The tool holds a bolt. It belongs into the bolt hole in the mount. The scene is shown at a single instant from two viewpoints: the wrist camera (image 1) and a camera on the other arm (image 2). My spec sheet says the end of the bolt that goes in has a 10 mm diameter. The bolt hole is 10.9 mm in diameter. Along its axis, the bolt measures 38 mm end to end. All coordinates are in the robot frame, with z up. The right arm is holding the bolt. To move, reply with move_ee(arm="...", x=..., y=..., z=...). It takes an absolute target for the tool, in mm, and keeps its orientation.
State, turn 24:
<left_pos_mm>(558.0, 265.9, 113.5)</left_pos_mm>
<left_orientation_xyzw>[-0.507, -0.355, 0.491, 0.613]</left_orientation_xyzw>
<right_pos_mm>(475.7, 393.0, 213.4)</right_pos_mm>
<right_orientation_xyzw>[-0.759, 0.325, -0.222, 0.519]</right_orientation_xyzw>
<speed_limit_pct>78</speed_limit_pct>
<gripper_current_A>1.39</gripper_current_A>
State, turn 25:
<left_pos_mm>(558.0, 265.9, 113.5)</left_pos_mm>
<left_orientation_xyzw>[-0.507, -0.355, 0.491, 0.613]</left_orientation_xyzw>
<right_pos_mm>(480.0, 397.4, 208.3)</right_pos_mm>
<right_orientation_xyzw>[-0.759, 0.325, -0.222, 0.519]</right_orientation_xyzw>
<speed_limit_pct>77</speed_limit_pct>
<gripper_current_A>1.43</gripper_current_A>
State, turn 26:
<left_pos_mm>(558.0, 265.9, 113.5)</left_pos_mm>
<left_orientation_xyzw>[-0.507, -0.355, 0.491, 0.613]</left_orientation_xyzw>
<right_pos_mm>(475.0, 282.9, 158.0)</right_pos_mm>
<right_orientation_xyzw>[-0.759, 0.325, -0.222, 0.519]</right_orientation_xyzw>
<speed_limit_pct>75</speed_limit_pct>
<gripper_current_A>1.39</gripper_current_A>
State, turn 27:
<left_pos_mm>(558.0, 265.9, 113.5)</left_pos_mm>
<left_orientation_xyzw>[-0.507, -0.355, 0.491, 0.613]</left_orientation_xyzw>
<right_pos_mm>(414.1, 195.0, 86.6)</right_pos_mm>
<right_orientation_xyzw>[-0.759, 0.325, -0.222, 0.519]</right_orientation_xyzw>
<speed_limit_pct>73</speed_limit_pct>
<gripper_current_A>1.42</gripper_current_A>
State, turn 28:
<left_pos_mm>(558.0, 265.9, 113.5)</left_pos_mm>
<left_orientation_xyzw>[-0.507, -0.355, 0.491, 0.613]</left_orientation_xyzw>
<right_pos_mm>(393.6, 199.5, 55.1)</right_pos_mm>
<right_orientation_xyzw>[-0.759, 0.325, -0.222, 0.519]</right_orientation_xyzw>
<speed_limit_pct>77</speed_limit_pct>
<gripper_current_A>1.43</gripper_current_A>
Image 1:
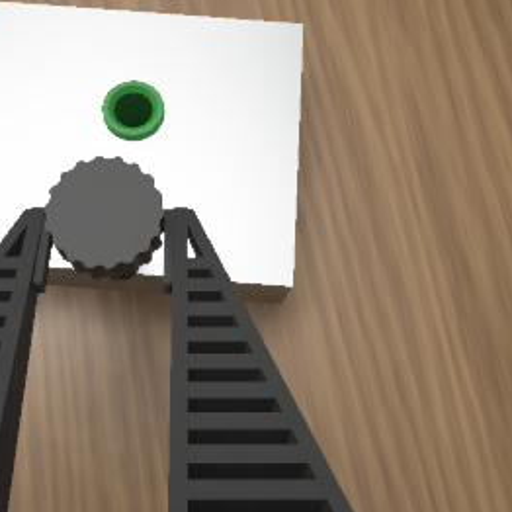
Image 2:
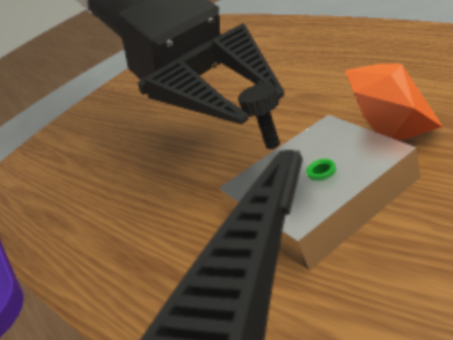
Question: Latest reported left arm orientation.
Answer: [-0.507, -0.355, 0.491, 0.613]
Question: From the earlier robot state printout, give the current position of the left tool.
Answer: (558.0, 265.9, 113.5)
